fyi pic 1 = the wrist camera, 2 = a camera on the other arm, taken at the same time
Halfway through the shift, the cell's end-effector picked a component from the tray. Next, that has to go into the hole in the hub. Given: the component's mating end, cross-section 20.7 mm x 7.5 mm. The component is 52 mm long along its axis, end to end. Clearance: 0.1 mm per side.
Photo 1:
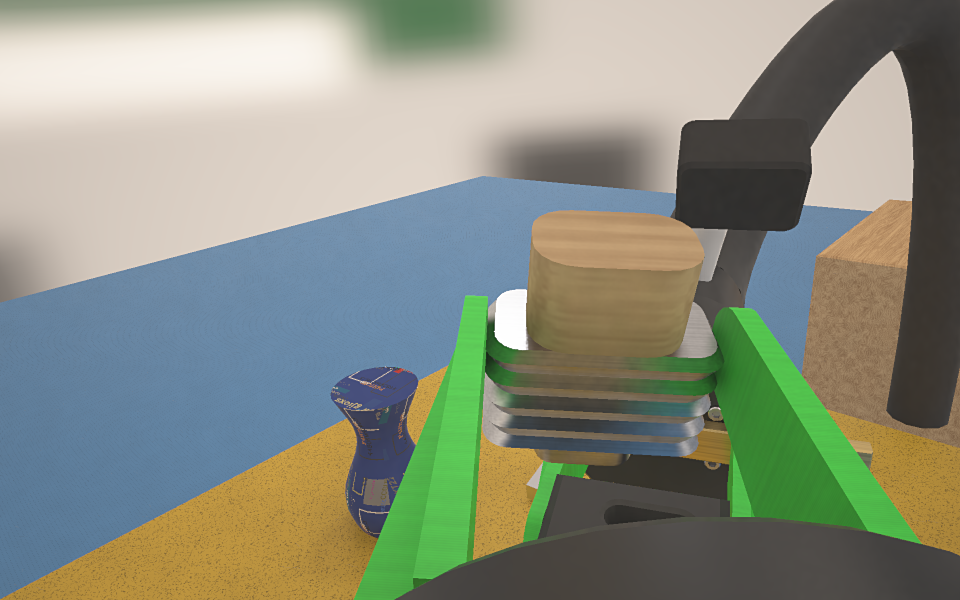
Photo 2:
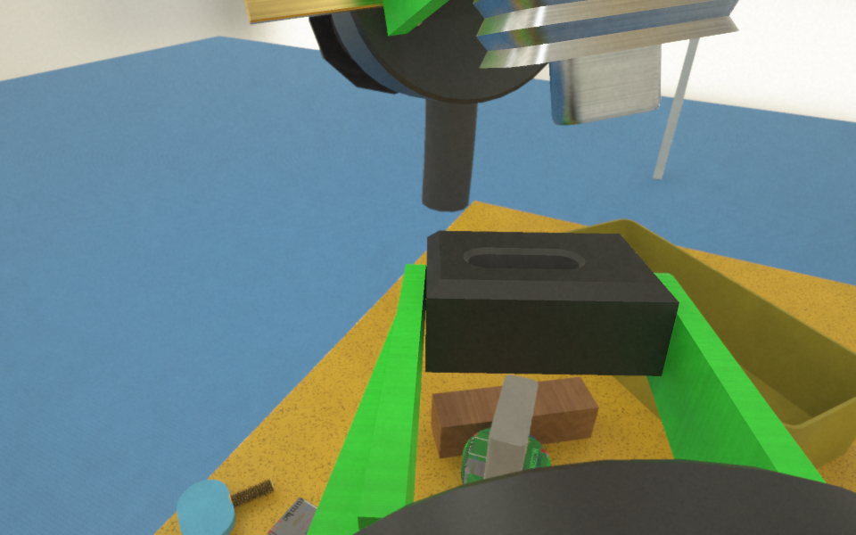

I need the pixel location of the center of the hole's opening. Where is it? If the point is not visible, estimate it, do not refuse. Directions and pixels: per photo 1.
(648, 519)
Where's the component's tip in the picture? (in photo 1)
(580, 451)
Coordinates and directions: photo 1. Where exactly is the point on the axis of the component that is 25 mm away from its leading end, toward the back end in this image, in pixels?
(595, 362)
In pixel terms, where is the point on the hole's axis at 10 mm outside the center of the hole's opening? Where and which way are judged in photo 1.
(649, 488)
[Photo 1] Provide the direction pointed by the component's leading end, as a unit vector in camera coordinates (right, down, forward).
[-0.02, 0.83, 0.56]
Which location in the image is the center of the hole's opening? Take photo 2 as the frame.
(523, 258)
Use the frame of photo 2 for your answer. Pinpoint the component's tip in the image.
(606, 115)
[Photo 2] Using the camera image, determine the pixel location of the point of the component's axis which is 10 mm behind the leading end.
(605, 57)
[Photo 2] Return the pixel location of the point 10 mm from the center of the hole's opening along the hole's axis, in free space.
(528, 207)
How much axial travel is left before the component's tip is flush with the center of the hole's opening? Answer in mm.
25 mm
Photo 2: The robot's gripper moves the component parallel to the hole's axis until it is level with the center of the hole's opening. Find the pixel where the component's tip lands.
(587, 244)
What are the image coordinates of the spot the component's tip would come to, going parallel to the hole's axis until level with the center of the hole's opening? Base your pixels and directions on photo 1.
(584, 533)
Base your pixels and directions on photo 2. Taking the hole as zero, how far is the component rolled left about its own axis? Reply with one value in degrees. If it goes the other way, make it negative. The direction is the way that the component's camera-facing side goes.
-15
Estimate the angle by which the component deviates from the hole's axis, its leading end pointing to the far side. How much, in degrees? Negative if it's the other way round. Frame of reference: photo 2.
-1
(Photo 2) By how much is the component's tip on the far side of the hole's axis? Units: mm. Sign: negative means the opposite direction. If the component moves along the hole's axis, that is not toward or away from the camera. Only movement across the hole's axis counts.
+11
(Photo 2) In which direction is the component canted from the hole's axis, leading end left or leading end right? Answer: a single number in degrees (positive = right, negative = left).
+9
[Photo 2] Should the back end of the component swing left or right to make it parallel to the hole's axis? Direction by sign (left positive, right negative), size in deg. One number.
-9
